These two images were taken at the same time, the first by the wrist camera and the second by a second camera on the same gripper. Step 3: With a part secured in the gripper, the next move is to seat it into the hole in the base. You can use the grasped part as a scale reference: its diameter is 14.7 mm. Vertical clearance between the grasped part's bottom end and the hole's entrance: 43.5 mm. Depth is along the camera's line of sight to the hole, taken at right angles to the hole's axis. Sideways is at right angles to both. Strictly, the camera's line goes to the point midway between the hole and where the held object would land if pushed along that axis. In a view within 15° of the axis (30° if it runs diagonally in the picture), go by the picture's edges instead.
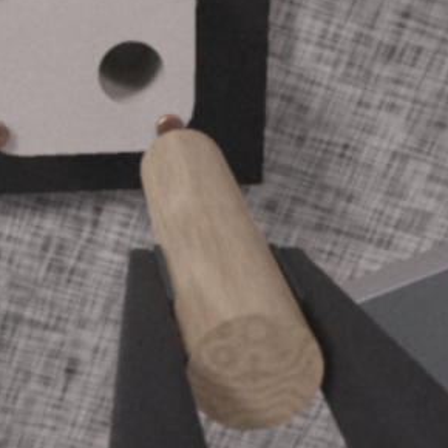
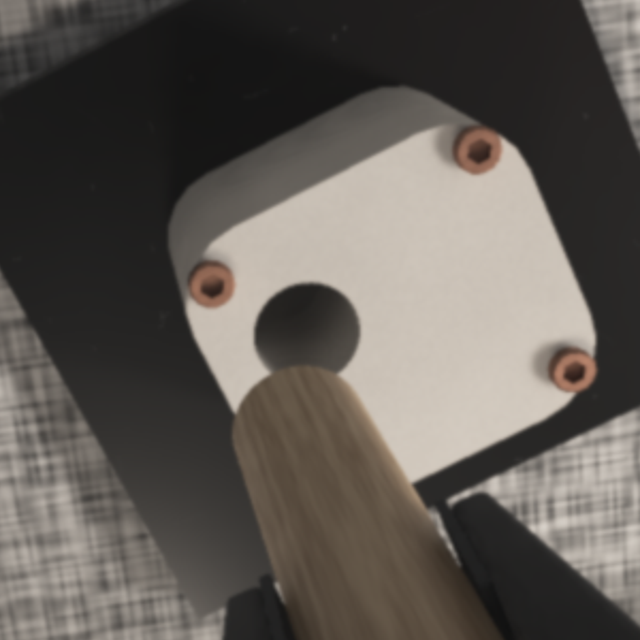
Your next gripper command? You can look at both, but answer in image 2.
Move the part 5.8 mm to the right and 6.1 mm further from the camera. Then push it straight in.
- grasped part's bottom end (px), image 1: [182, 168]
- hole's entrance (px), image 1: [131, 73]
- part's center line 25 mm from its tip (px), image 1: [203, 227]
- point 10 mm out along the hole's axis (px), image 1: [135, 85]
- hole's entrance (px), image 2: [307, 334]
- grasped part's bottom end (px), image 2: [299, 429]
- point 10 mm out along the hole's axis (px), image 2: [319, 356]
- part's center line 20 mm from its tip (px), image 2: [334, 507]
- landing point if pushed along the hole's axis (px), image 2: [251, 315]
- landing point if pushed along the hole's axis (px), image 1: [157, 99]

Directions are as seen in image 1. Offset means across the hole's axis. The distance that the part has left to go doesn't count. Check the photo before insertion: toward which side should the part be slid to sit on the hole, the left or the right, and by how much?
The left, 3.6 mm

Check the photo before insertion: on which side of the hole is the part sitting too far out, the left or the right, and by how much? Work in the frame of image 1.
The right, 3.6 mm
